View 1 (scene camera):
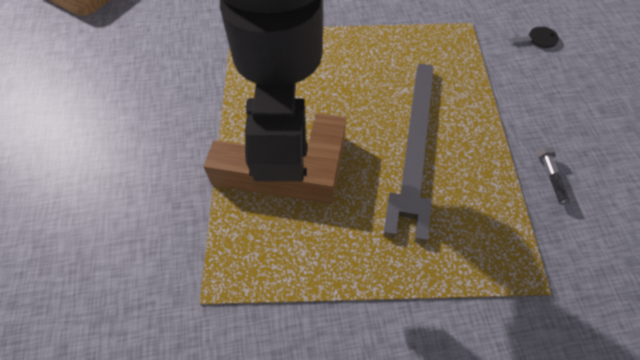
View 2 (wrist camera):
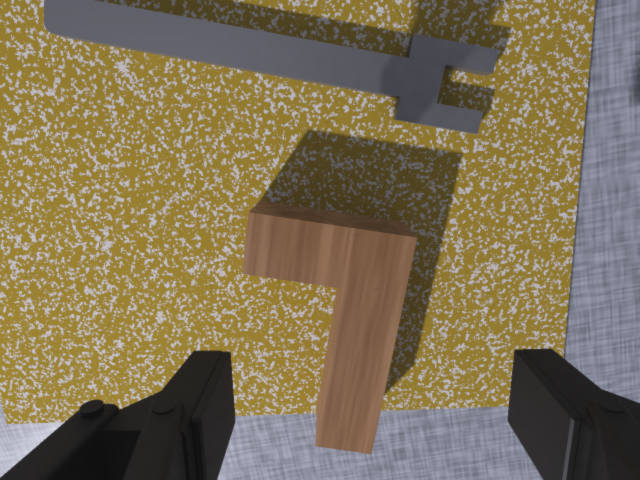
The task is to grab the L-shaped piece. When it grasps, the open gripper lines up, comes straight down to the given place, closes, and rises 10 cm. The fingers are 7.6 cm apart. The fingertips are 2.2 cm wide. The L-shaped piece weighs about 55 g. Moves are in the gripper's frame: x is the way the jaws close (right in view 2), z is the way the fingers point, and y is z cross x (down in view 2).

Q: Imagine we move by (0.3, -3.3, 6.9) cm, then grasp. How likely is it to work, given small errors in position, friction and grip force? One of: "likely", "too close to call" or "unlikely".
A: unlikely
